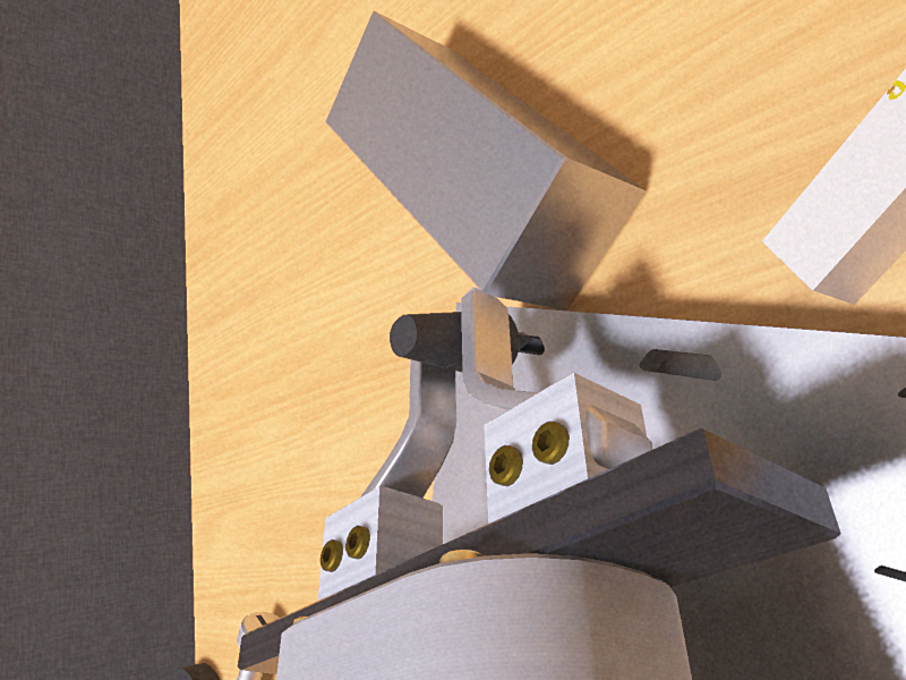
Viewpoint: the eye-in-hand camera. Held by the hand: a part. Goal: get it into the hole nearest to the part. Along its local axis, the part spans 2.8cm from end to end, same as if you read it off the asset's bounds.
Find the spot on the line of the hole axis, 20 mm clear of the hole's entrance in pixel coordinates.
(451, 335)
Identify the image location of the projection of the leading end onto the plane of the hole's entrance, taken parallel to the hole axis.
(547, 350)
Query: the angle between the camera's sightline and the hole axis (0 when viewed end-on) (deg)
42°
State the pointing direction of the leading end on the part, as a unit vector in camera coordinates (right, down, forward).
[0.73, 0.07, 0.68]
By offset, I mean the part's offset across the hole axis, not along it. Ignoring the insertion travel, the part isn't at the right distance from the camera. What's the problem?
It's too close to the camera.
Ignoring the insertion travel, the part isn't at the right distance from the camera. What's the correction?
Move it farther from the camera.
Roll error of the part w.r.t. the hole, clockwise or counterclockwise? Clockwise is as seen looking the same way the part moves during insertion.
Counterclockwise
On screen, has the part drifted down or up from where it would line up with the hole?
Down
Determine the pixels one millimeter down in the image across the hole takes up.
4.9
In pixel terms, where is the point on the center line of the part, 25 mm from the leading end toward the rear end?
(416, 336)
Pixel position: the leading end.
(518, 346)
